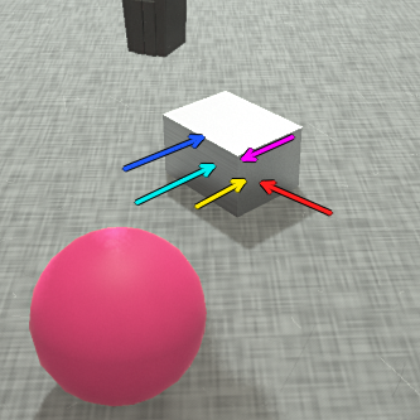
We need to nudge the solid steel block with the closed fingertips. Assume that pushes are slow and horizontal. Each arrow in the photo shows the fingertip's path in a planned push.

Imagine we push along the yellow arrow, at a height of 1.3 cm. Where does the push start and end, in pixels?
From (197, 206) to (243, 181)

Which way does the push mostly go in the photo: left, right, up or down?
right

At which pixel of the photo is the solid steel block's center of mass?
(231, 150)

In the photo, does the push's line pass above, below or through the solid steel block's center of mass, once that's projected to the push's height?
Below it

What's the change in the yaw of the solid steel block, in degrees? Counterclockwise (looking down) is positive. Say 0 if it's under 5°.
32
